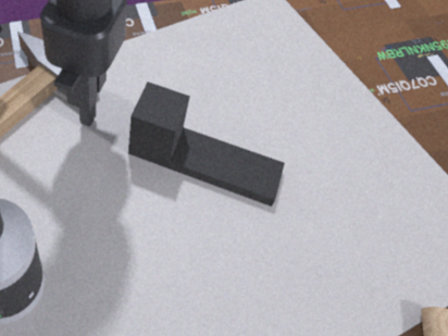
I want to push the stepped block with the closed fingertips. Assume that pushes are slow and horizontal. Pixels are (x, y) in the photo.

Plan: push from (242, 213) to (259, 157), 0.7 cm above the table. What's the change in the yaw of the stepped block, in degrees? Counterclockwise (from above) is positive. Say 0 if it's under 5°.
30
